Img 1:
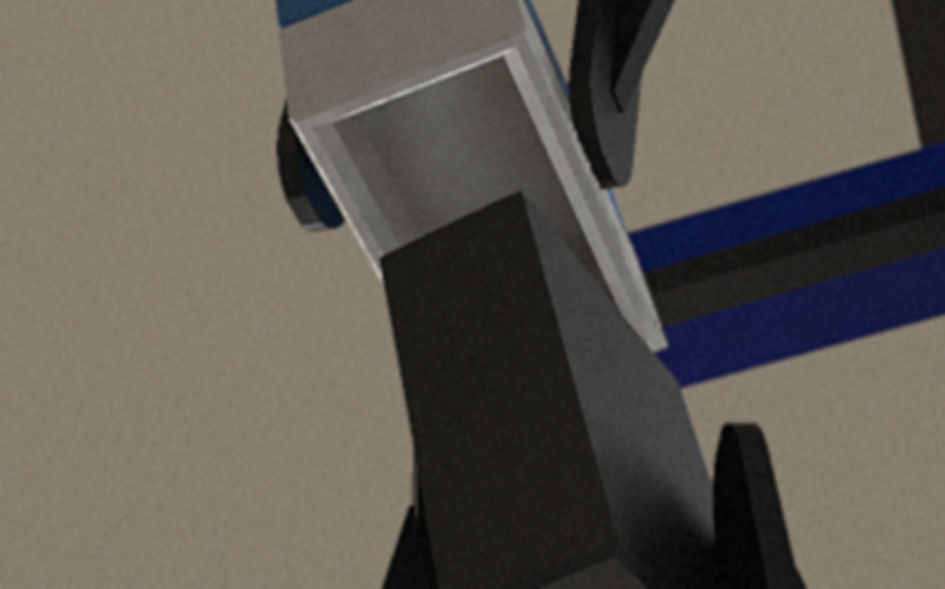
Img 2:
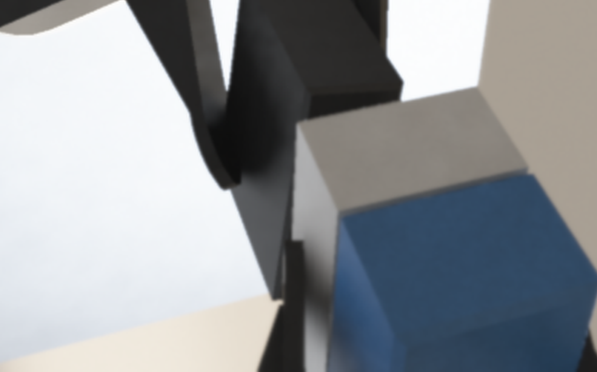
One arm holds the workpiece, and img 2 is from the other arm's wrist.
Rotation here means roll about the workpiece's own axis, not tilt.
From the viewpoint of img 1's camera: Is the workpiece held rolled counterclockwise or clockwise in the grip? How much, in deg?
counterclockwise, 30.9°

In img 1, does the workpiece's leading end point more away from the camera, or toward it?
away
